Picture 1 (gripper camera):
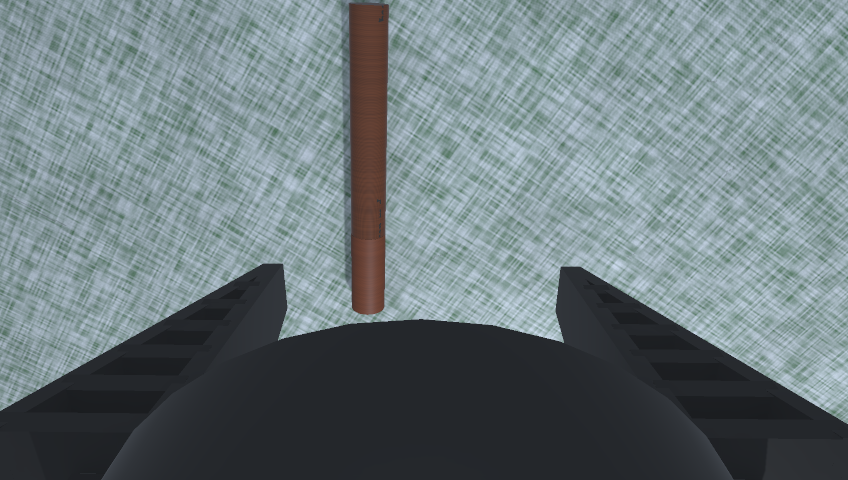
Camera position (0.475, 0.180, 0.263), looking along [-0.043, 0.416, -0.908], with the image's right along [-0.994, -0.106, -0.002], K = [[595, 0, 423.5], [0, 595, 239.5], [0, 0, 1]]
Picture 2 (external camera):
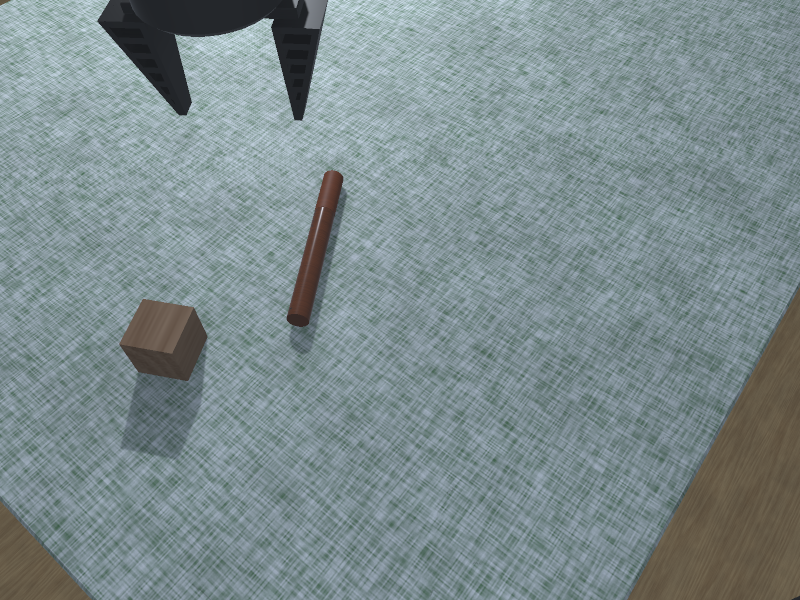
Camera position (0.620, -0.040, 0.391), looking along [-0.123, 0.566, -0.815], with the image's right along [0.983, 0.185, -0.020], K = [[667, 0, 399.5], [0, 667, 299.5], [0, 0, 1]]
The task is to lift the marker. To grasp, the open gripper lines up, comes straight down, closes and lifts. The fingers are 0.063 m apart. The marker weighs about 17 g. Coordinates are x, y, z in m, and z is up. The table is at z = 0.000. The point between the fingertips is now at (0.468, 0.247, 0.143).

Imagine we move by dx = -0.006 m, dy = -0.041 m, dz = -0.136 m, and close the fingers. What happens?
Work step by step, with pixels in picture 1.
Open fingertips: (371, 37) and (525, 39)
Their height above the table: 0.006 m
Way in: a finger hits the marker at (367, 55).
Answer: A finger hits the marker on the way in.

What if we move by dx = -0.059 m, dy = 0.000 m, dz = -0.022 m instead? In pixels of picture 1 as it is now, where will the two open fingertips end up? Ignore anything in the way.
(524, 266) and (758, 268)

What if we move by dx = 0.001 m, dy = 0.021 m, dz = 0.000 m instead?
(280, 360) and (536, 362)
